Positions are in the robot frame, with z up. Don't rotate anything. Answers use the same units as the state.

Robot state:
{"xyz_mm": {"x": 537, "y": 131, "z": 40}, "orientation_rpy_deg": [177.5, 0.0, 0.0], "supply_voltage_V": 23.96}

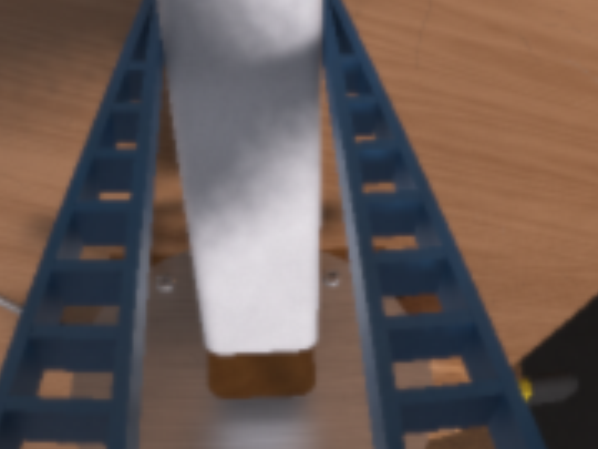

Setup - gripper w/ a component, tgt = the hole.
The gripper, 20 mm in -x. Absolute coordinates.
{"x": 517, "y": 131, "z": 40}
